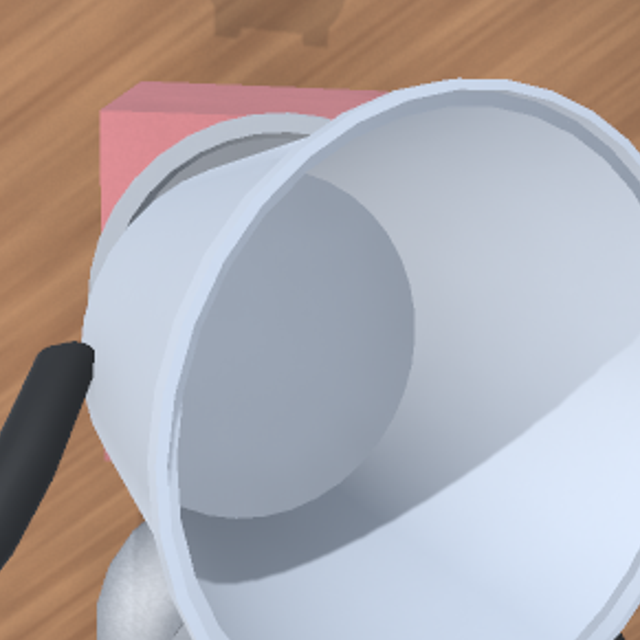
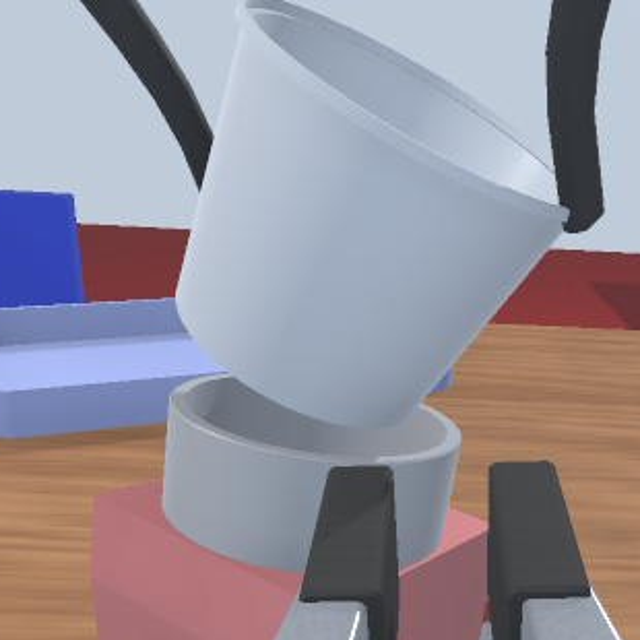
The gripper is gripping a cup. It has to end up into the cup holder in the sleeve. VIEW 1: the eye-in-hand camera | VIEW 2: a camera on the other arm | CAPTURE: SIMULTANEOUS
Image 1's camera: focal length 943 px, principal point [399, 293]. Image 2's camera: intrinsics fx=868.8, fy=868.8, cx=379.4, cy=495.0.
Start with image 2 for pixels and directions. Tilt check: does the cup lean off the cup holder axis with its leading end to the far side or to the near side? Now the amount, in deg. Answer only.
15 deg to the far side

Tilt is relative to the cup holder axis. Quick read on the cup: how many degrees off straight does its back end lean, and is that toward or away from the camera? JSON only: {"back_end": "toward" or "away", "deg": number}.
{"back_end": "toward", "deg": 15}

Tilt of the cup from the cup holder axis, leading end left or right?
Left

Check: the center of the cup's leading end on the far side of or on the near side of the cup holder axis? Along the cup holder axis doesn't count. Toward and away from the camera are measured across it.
Near side

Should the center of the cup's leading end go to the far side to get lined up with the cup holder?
Yes
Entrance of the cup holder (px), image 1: [286, 306]
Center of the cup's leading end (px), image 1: [266, 344]
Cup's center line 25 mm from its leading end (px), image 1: [353, 376]
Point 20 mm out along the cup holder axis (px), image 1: [293, 324]
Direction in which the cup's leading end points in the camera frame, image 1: [-0.55, -0.11, 0.83]
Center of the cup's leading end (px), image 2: [302, 343]
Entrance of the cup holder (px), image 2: [318, 411]
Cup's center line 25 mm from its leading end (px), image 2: [357, 235]
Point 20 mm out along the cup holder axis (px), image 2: [331, 316]
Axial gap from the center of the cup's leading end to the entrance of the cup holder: 14.0 mm
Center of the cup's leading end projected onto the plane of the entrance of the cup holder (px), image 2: [293, 409]
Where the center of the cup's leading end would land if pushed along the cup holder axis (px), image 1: [263, 329]

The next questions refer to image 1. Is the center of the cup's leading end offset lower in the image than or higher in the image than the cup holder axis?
Lower
